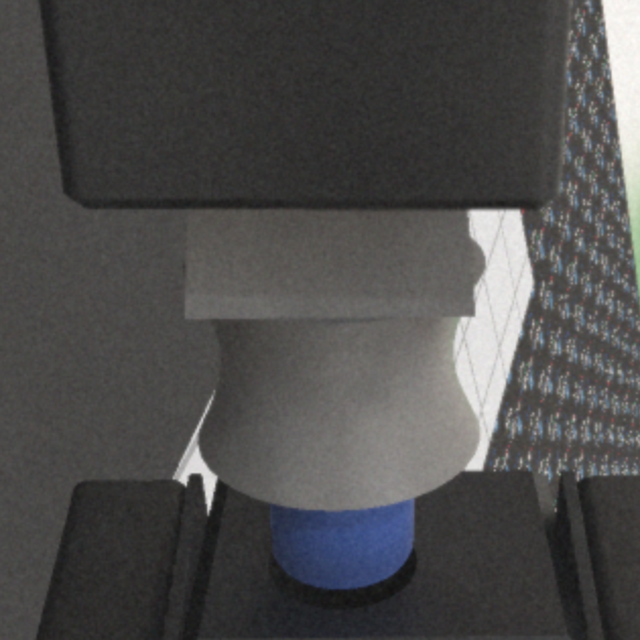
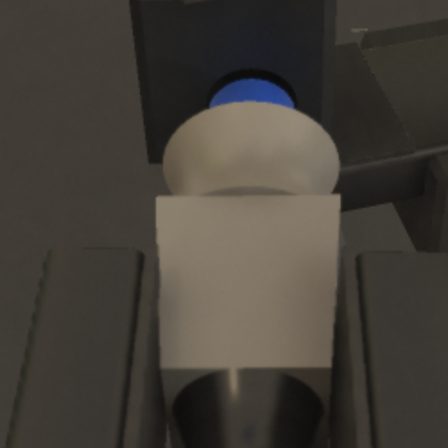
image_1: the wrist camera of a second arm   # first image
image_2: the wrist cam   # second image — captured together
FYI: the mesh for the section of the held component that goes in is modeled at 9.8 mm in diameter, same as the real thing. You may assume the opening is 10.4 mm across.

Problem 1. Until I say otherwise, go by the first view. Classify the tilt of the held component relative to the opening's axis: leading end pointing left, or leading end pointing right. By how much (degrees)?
0.0 degrees
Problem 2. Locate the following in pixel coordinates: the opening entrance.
[342, 561]
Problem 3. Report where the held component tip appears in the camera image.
[342, 546]
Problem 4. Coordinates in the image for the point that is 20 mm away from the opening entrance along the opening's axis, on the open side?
[336, 300]
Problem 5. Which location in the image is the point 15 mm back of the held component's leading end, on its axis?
[337, 354]
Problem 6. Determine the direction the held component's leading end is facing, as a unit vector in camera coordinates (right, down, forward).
[0.00, 0.91, 0.42]
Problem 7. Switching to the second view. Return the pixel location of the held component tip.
[251, 111]
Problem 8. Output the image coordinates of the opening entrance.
[251, 104]
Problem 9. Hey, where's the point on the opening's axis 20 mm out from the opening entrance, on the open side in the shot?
[250, 232]
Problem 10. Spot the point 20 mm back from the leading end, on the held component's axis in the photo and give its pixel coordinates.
[250, 241]
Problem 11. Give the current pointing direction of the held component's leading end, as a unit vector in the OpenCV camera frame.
[0.01, -0.66, 0.75]
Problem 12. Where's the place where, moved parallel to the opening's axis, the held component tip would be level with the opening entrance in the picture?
[251, 104]
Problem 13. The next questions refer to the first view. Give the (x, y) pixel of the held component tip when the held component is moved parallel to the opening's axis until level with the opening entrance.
[342, 561]
